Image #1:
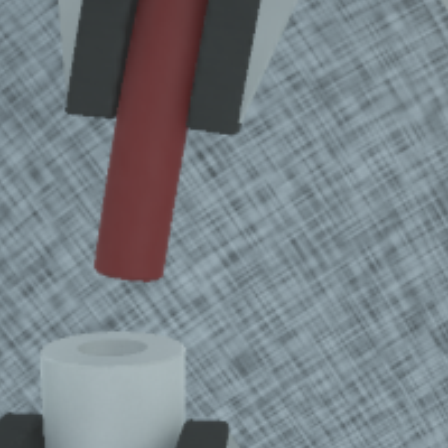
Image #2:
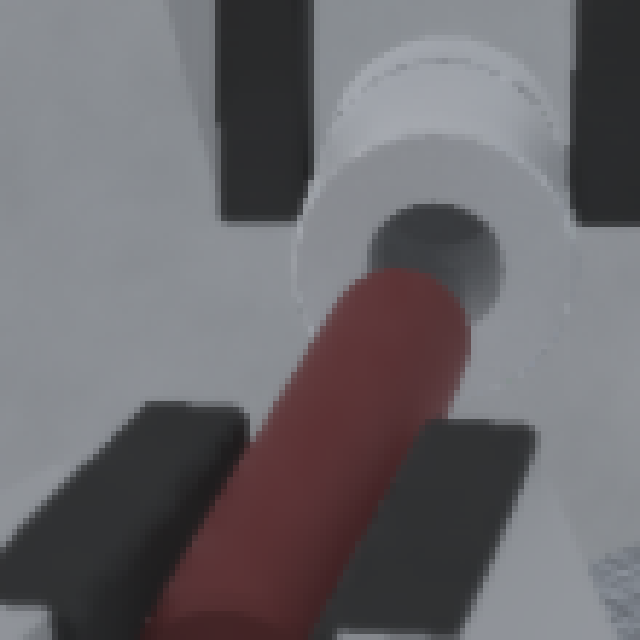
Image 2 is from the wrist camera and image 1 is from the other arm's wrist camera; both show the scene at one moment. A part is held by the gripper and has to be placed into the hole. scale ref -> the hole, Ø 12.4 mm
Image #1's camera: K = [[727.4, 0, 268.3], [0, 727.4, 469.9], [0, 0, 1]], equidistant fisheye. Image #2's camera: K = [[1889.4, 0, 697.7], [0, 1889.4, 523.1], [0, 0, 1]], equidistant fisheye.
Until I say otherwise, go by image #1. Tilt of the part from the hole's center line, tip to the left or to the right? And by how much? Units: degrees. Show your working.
Tip at [127, 275]
30 mm back along its center line: [156, 101]
If it were straight, that would be at [131, 99]
The difference has a component of 24.3 px to the right
At about 6.09 px/mm, that's 24.3 / 6.09 = 4.0 mm
Its back end leans asin(4.0 / 30) = 8° that way, so its tip points to the left
So: 8° left

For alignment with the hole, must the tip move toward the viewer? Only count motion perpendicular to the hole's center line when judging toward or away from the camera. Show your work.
Image #1: tip at [127, 275], hole at [112, 347]
Image #2: tip at [401, 334], hole at [434, 270]
Let g be the gap along the axis, d the offset away from image #1's camera, and s the offset to the right in image #1
s ≈ 2.7 mm
In image #1 it looks 12.2 mm out along the axis: 0.97 g + 0.24 d = 12.2
In image #2 it looks 5.5 mm out along the axis: 0.31 g + 0.92 d + 0.25 s = 5.5
Solving: g = 12.3 mm, d = 1.1 mm
So: yes

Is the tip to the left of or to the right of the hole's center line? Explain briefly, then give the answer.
Tip at [127, 275], hole at [112, 347]
Gap along the axis ≈ 12.3 mm
Pushed straight in, it lands at [127, 345]
Its miss has a component of 15.4 px to the right
Scale that way ≈ 5.75 px/mm
Offset = 15.4 / 5.75 = 2.7 mm
So: right
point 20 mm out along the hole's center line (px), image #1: [112, 231]
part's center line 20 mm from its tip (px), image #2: [353, 432]
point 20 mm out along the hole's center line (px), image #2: [427, 349]
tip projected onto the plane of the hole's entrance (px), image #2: [406, 287]
